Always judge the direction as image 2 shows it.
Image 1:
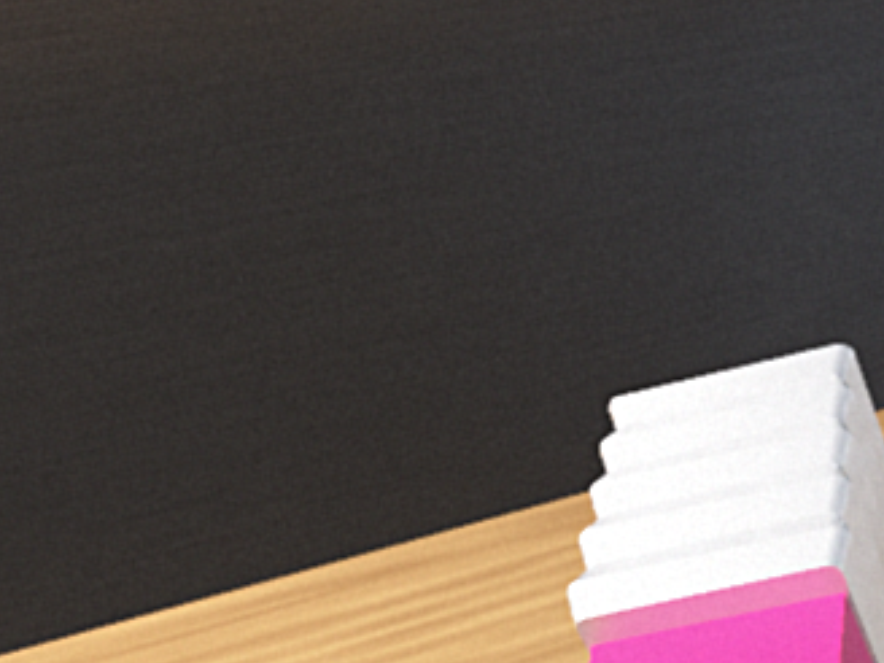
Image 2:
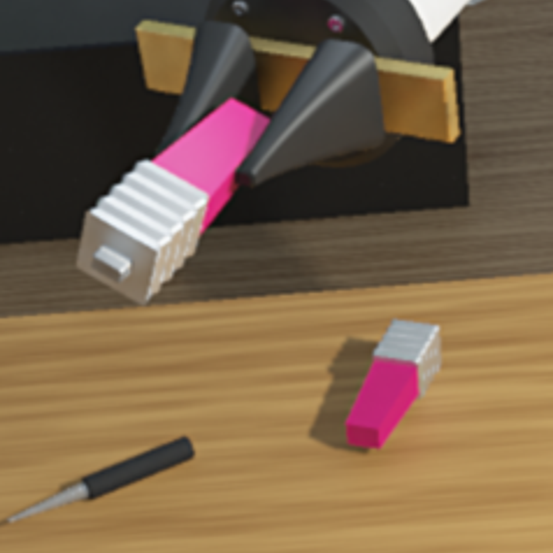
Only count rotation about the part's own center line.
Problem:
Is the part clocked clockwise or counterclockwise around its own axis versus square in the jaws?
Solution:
Clockwise
